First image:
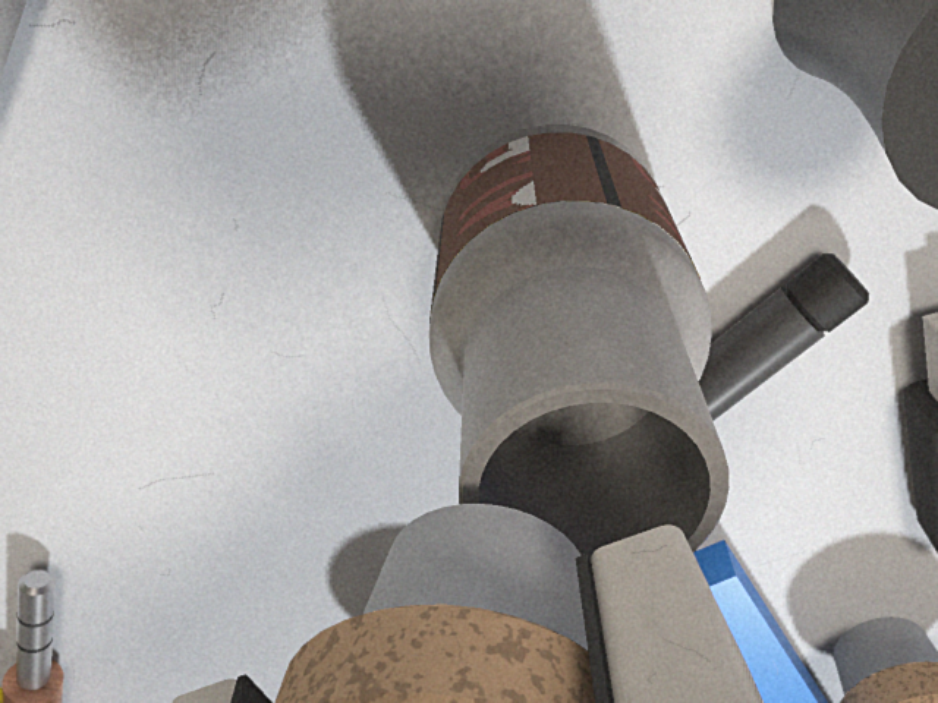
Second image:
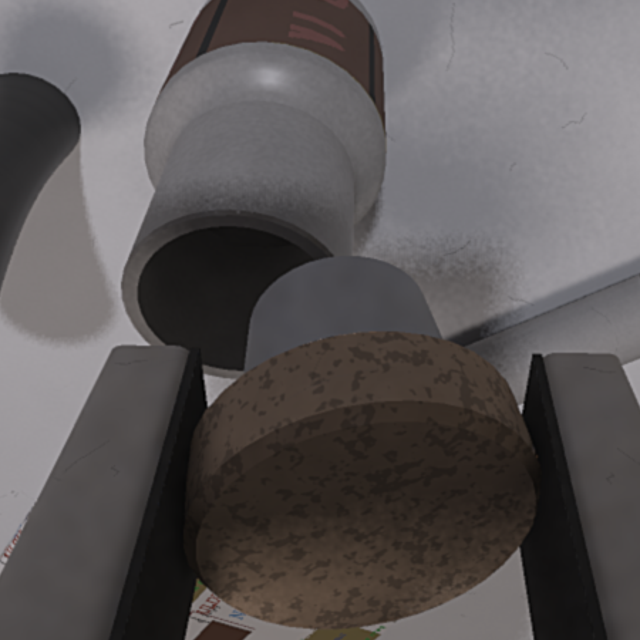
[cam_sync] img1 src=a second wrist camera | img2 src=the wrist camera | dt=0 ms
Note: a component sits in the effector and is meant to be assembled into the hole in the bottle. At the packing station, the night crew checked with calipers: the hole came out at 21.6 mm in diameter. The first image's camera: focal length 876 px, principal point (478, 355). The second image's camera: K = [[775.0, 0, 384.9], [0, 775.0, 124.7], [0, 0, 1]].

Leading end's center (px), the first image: (487, 576)
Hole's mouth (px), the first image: (593, 497)
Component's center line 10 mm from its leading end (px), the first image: (472, 669)
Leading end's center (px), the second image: (339, 324)
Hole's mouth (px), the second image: (236, 303)
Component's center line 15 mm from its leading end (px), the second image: (358, 447)
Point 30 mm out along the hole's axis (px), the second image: (179, 581)
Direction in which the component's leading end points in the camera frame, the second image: [-0.16, -0.51, 0.85]
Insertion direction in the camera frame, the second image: [-0.02, -0.52, 0.86]
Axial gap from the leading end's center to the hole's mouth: 4.2 mm
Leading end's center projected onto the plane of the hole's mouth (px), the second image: (341, 296)
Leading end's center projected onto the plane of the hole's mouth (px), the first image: (487, 544)
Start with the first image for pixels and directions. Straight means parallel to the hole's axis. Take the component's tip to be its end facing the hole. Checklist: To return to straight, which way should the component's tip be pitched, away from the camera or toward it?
The tip should be pitched 3.1° away from the camera.
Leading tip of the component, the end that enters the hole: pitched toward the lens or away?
Toward the lens
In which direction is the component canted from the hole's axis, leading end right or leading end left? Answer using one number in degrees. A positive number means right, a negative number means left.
7.4
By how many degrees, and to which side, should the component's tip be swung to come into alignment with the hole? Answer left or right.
7.4 degrees, left
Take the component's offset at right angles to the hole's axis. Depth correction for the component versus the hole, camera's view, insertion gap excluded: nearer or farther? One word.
nearer
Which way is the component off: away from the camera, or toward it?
away
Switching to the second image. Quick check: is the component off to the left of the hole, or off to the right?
It's off to the right.
